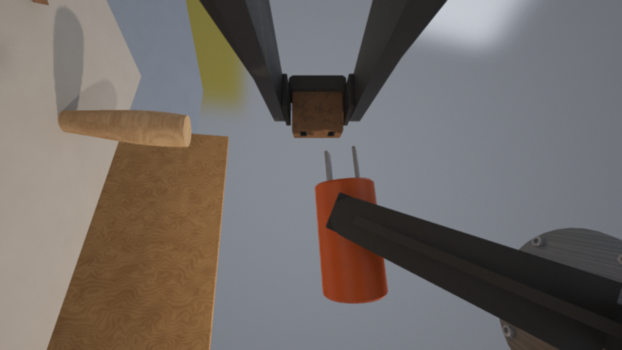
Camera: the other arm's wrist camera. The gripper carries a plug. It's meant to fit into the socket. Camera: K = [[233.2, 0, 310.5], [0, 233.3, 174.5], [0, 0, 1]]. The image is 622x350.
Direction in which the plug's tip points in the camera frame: [-0.07, -0.98, 0.21]
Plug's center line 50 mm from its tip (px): (352, 263)
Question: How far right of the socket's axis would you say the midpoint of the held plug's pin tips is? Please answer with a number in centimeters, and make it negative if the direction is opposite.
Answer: 1.07
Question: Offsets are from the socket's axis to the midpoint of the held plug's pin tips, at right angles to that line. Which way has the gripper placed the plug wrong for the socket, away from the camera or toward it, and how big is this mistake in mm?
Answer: Away from the camera, 3.6 mm.
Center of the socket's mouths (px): (317, 134)
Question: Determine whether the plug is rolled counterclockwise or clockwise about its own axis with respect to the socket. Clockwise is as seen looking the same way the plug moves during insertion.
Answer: Counterclockwise
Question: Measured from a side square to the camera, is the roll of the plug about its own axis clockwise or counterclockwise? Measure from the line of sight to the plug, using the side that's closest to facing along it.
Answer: Counterclockwise
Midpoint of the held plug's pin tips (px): (340, 150)
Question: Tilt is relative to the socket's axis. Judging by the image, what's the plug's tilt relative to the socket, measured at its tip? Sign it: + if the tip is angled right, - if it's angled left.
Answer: -5°
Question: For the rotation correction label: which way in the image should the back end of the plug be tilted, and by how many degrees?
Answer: Left, 5°
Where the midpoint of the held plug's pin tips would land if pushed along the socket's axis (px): (340, 135)
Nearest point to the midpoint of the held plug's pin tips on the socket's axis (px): (317, 148)
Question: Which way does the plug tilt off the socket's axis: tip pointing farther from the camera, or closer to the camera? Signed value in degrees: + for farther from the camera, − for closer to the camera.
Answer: 6
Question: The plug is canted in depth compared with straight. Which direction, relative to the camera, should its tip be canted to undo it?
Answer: Toward the camera
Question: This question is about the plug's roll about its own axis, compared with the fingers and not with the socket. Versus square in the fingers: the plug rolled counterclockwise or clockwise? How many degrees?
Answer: Counterclockwise, 13°
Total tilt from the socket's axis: 7°
